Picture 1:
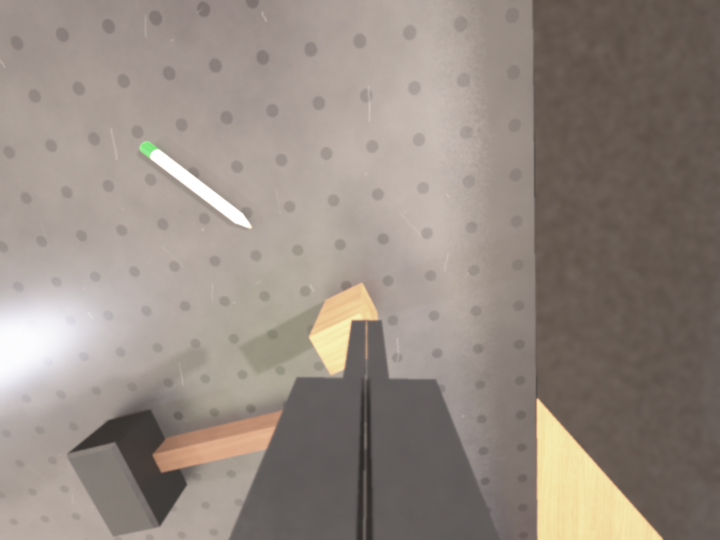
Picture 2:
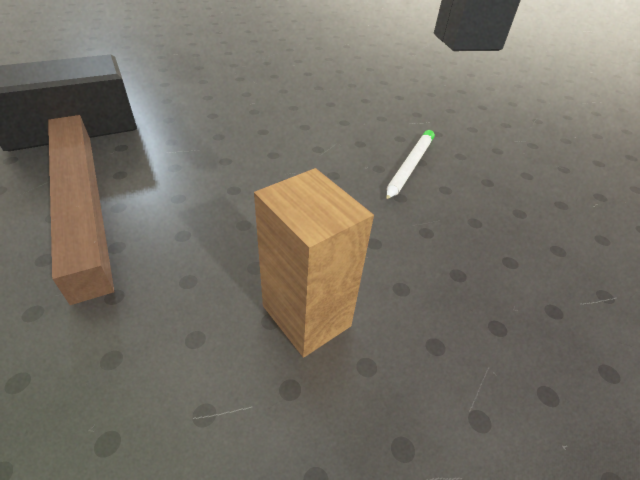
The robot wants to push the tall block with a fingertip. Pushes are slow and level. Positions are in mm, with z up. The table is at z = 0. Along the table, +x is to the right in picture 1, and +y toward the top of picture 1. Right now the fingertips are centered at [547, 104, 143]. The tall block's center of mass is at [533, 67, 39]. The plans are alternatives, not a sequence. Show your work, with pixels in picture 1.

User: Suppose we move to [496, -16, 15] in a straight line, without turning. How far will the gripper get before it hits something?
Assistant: Path of the gripper's tip: [366, 334] to [311, 393]
Height above the table: 143 mm to 15 mm
After 93 mm, a finger hits the tall block at [327, 367].
Answer: About 93 mm

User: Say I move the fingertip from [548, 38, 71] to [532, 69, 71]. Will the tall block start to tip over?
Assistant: Center of mass: [348, 322]
Path: [366, 375] to [344, 335]
The push is 71 mm up, and the edge of the base is 16 mm past the center of mass.
Tipping takes table friction over about 0.2, and most tables have more.
Answer: Yes
